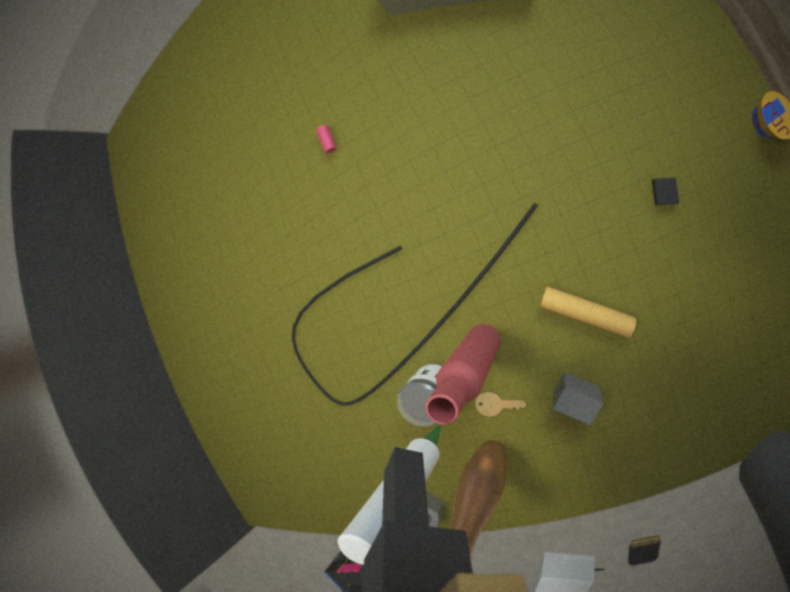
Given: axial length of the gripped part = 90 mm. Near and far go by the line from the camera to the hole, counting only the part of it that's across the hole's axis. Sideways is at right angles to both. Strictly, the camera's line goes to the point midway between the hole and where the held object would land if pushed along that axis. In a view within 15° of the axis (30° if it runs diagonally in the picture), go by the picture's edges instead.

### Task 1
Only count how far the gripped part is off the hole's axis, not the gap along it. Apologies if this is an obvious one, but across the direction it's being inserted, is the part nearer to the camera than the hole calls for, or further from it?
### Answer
further

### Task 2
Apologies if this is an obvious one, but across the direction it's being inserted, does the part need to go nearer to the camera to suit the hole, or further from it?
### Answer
nearer

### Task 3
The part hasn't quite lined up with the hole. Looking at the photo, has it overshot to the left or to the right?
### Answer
It has overshot to the right.

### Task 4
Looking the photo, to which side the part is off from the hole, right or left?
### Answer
Right

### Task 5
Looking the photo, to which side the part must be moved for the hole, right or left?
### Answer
Left
